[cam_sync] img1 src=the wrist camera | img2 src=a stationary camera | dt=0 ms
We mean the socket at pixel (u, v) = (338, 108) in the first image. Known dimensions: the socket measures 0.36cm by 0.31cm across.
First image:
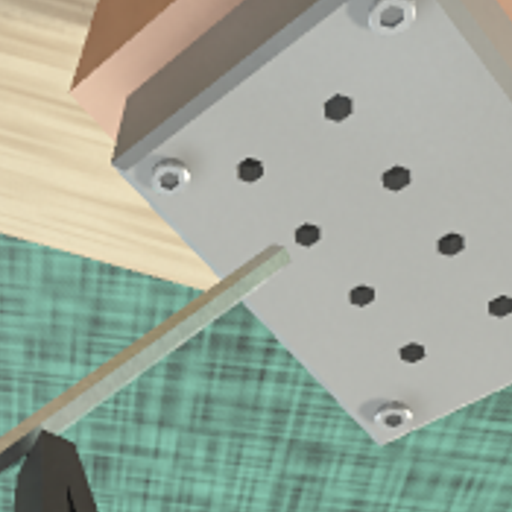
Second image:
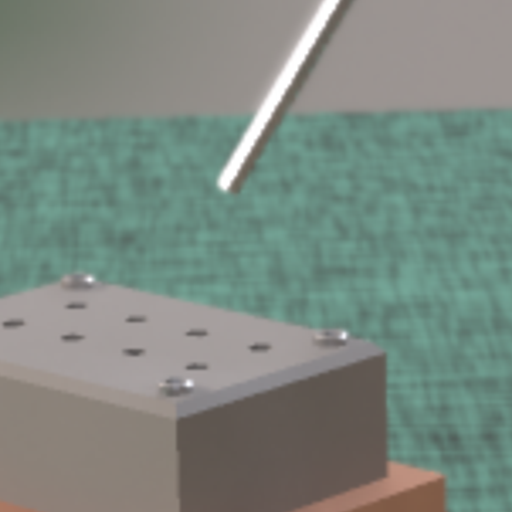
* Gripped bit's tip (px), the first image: [279, 255]
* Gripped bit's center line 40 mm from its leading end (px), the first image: [33, 433]
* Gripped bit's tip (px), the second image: [229, 189]
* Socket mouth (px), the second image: [197, 367]
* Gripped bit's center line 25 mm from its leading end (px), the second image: [324, 28]
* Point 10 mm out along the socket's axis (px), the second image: [195, 294]
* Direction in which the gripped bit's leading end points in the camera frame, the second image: [-0.52, 0.80, 0.32]
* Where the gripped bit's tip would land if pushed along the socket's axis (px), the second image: [233, 355]
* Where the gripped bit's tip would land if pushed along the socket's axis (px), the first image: [285, 148]
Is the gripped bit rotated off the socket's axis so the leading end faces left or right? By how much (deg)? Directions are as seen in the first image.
Right, 31°
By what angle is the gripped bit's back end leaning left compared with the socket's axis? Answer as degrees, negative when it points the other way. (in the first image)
31
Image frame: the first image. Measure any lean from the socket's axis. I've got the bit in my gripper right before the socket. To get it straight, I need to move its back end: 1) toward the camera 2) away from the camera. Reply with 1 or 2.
2
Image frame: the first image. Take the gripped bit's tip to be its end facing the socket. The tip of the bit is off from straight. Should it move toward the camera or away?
toward
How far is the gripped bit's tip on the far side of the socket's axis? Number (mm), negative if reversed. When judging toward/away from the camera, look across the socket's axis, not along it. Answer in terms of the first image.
4.6
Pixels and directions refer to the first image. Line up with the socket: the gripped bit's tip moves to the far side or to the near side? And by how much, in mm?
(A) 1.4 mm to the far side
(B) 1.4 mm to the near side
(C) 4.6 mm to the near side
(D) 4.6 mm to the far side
C
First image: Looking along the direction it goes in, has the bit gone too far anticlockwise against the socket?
Yes
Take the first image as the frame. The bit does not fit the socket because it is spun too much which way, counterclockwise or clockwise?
counterclockwise
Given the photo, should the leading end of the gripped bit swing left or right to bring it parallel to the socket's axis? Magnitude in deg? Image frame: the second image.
Right, 32°
